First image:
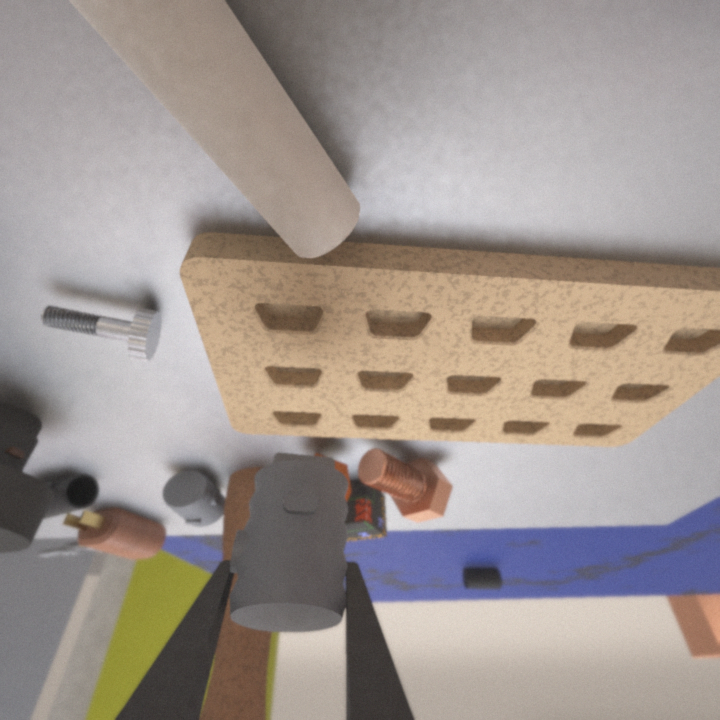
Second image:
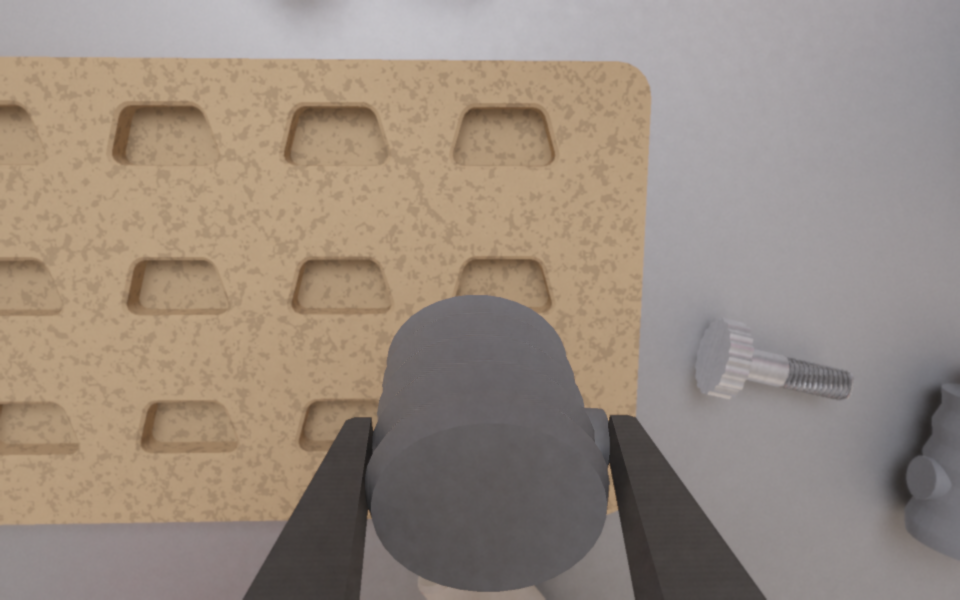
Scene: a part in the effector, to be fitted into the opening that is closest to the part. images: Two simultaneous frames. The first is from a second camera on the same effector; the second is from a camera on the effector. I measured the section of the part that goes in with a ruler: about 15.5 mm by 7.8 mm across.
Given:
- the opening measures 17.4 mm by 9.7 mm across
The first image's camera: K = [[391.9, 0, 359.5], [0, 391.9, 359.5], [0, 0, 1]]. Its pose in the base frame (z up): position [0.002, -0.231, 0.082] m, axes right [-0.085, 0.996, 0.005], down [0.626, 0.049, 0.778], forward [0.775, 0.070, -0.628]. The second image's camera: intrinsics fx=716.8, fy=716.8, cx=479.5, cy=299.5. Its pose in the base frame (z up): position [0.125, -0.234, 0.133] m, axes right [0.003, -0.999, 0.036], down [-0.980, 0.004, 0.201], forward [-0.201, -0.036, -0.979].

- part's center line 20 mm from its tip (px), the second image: x=482, y=425

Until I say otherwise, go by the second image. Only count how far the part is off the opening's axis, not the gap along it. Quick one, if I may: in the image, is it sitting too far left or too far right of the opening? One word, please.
left

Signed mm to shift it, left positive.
-5.7 mm
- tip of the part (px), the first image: x=304, y=463
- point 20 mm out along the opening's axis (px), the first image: x=286, y=435

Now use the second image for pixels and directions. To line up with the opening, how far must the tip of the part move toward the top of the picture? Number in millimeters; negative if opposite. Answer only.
2.9

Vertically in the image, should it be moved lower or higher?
Higher
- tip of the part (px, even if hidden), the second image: x=475, y=348

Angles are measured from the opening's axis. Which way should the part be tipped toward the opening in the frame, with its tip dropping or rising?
dropping

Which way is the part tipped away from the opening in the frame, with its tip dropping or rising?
rising
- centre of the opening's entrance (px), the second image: x=503, y=287
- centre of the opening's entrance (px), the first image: x=294, y=377
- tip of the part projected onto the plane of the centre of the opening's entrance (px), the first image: x=312, y=373

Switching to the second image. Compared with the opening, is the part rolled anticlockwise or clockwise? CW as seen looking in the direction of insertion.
clockwise

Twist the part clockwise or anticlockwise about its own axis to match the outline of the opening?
anticlockwise
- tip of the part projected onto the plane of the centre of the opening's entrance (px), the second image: x=470, y=303
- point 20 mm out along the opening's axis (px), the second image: x=512, y=312
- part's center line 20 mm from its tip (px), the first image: x=295, y=540

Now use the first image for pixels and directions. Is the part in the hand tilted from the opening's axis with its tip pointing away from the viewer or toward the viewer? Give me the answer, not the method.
away

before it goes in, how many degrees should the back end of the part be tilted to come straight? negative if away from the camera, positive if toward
-9.4°

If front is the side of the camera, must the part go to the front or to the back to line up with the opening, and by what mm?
To the back, 3.4 mm.

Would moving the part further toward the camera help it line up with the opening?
No
